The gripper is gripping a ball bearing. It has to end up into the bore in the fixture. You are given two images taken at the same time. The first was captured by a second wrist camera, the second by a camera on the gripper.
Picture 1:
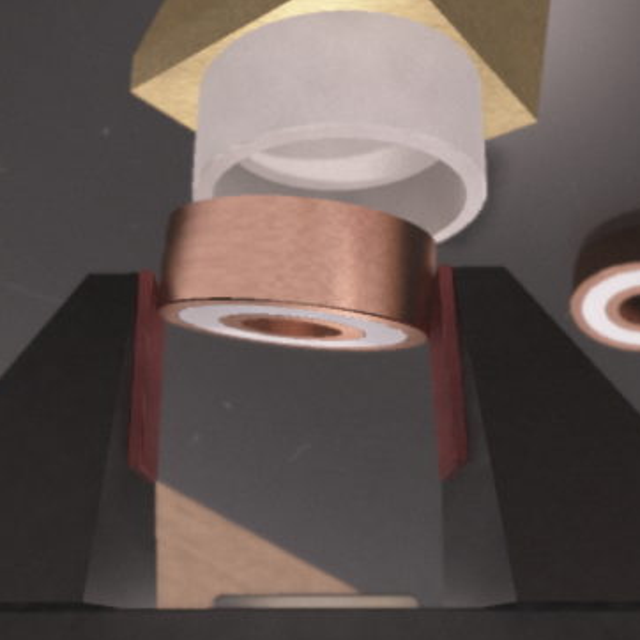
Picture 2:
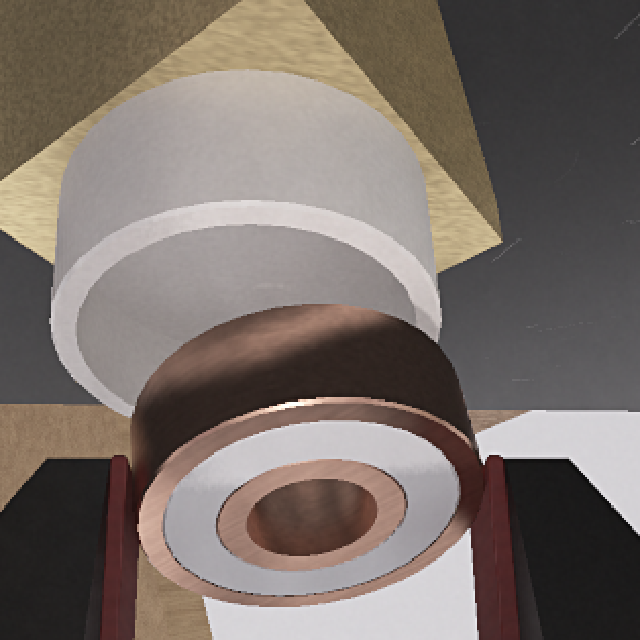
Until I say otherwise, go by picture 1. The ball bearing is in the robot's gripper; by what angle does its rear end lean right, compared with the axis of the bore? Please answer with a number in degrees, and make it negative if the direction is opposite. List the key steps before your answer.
Leading end at [300, 239]
10 mm back along its center line: [293, 309]
If it were straight, that would be at [299, 306]
The difference has a component of 6.2 px left
At about 7.22 px/mm, that's 6.2 / 7.22 = 0.9 mm
Its rear end leans asin(0.9 / 10) = 5° that way, so its leading end points right
So: -5

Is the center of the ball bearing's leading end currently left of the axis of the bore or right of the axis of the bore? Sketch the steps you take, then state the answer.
Leading end at [300, 239], bore at [337, 206]
Gap along the axis ≈ 8.0 mm
Pushed straight in, it lands at [301, 188]
Its miss has a component of 35.7 px left
Scale that way ≈ 6.81 px/mm
Offset = 35.7 / 6.81 = 5.2 mm
So: left

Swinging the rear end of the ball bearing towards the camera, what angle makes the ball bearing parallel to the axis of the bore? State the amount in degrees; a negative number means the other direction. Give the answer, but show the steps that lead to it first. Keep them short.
Leading end at [300, 239]
10 mm back along its center line: [293, 309]
If it were straight, that would be at [299, 306]
The difference has a component of 3.9 px away from the camera
At about 2.43 px/mm, that's 3.9 / 2.43 = 1.6 mm
Its rear end leans asin(1.6 / 10) = 9° that way, so its leading end points towards the camera
So: 9

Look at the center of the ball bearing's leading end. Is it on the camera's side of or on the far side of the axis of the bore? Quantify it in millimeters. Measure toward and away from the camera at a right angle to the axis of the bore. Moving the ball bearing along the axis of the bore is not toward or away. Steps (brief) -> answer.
Picture 1: leading end at [300, 239], bore at [337, 206]
Picture 2: leading end at [296, 429], bore at [247, 344]
Let g be the gap along the axis, d the offset away from picture 1's camera, and s the offset to the right in picture 1
s ≈ -5.2 mm
In picture 1 it looks 4.6 mm out along the axis: 0.89 g + 0.45 d + 0.01 s = 4.6
In picture 2 it looks 9.6 mm out along the axis: 0.81 g - 0.59 d + 0.01 s = 9.6
Solving: g = 8.0 mm, d = -5.4 mm
So: 5.4 mm to the camera's side

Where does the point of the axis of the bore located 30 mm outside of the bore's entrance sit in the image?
[336, 401]

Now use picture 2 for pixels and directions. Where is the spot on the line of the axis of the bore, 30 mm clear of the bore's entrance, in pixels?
[253, 592]

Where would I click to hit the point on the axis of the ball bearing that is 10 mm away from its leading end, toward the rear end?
[308, 499]

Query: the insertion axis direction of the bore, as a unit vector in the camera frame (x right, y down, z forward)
[-0.03, -0.91, 0.40]

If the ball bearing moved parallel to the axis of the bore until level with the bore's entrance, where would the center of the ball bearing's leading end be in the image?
[293, 370]
